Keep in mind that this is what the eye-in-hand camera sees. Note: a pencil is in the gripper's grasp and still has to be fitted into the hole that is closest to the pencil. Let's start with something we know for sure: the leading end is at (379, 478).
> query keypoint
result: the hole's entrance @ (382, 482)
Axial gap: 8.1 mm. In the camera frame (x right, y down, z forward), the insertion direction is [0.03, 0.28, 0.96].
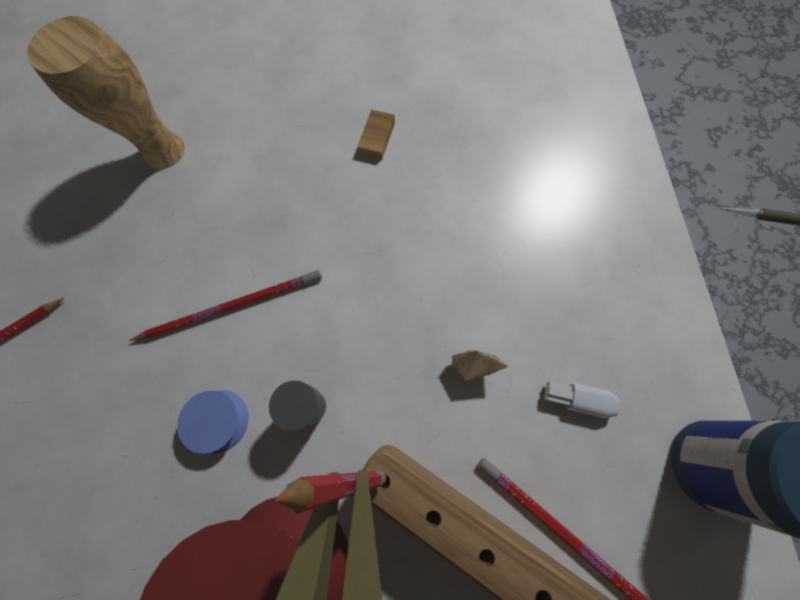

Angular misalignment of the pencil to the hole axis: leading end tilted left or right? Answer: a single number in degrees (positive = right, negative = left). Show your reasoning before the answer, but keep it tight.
Leading end at (379, 478)
50 mm back along its center line: (362, 481)
If it were straight, that would be at (369, 497)
The difference has a component of 7.0 px left
At about 2.53 px/mm, that's 7.0 / 2.53 = 2.8 mm
Its back end leans asin(2.8 / 50) = 3° that way, so its leading end points right
=> 3
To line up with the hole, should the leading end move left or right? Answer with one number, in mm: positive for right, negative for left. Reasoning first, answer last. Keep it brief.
Leading end at (379, 478), hole at (382, 482)
Gap along the axis ≈ 8.1 mm
Pushed straight in, it lands at (380, 476)
Its miss has a component of 2.2 px left
Scale that way ≈ 1.88 px/mm
Offset = 2.2 / 1.88 = 1.2 mm
=> 1.2
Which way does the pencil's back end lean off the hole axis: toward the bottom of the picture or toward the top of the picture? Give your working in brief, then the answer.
Leading end at (379, 478)
50 mm back along its center line: (362, 481)
If it were straight, that would be at (369, 497)
The difference has a component of 15.2 px toward the top of the picture
At about 2.77 px/mm, that's 15.2 / 2.77 = 5.5 mm
Its back end leans asin(5.5 / 50) = 6° that way, so its leading end points toward the bottom of the picture
=> up
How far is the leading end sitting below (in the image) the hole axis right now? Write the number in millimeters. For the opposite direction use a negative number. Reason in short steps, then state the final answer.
Leading end at (379, 478), hole at (382, 482)
Gap along the axis ≈ 8.1 mm
Pushed straight in, it lands at (380, 476)
Its miss has a component of 5.9 px toward the top of the picture
Scale that way ≈ 2.05 px/mm
Offset = 5.9 / 2.05 = 2.9 mm
=> -2.9
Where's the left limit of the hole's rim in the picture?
(375, 482)
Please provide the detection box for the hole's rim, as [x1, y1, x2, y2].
[375, 474, 389, 490]
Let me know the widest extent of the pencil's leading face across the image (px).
11 px
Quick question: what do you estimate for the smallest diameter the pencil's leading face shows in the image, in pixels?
10 px
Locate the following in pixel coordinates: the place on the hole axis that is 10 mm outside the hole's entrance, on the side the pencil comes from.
(381, 485)
